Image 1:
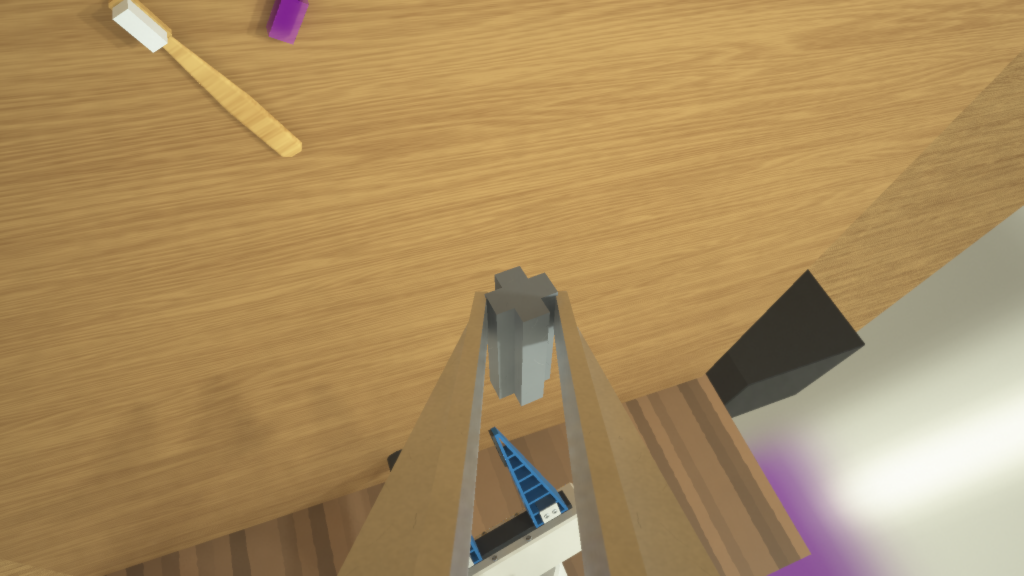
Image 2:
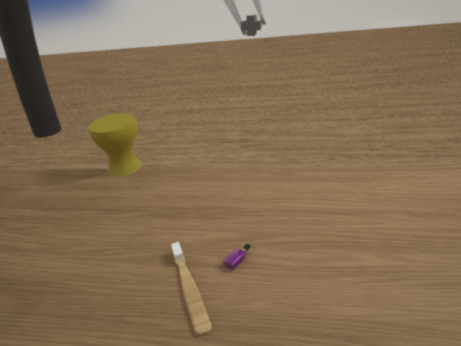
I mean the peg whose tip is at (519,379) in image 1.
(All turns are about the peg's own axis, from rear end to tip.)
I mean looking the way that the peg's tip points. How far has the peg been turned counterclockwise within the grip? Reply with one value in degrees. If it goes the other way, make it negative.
25
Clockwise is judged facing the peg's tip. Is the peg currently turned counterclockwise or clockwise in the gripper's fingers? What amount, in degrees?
25° clockwise
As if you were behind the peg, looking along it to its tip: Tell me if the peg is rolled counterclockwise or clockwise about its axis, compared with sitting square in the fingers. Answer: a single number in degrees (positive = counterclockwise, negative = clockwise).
25
